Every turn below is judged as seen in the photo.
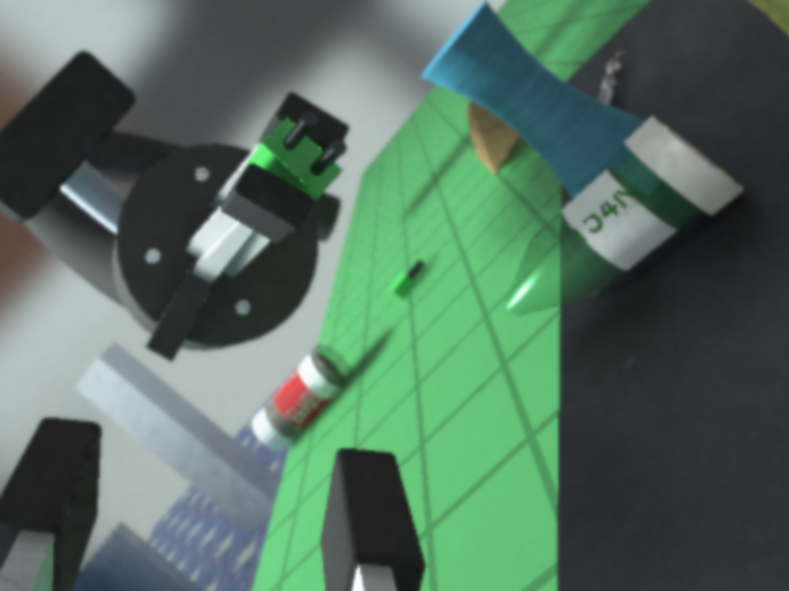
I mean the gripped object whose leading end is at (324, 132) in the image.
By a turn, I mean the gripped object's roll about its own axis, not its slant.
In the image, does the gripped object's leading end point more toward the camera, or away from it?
toward
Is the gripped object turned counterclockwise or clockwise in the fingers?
clockwise
